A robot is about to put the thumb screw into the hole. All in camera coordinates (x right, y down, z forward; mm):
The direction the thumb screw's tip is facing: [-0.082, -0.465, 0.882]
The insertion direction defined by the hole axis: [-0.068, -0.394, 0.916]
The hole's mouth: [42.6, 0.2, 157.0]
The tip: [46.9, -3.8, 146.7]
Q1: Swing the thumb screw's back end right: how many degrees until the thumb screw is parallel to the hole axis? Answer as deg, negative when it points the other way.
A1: -1
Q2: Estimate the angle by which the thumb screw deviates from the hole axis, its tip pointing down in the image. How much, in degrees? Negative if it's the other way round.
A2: -4
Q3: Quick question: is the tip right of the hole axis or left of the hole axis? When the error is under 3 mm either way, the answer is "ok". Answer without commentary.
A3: Right
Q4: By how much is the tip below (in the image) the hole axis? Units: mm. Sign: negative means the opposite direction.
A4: -7.8
